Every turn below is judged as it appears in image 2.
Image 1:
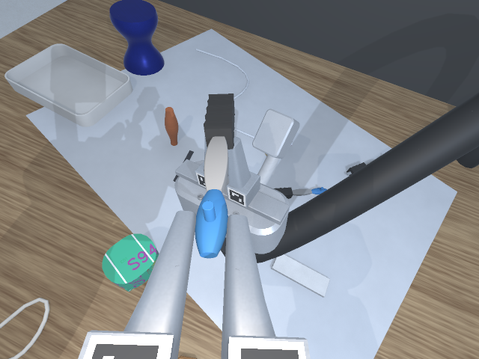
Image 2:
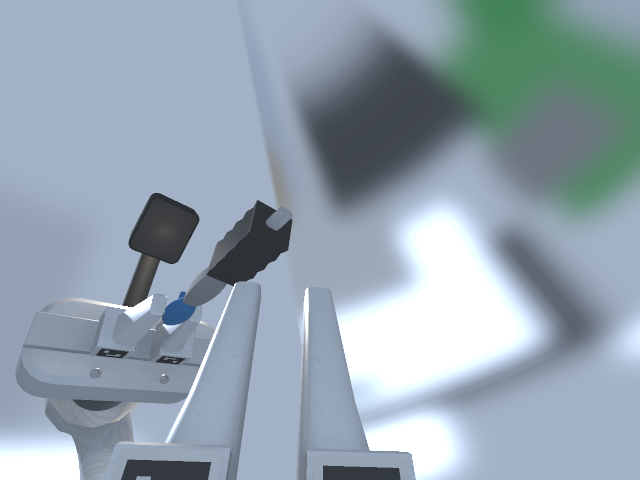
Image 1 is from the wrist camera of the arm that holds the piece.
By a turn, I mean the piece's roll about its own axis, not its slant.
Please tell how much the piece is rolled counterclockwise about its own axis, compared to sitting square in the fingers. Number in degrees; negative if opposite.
-9
